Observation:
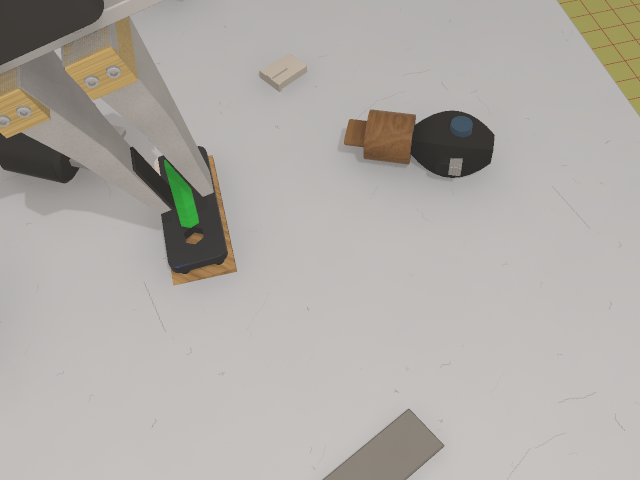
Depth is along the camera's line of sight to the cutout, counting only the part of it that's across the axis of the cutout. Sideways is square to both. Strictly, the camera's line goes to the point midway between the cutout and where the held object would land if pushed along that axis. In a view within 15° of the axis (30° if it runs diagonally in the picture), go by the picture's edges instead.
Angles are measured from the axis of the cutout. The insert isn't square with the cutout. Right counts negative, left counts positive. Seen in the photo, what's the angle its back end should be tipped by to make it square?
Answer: 7°

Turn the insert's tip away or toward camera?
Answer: away

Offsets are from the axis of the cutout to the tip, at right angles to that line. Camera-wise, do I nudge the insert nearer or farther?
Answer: nearer
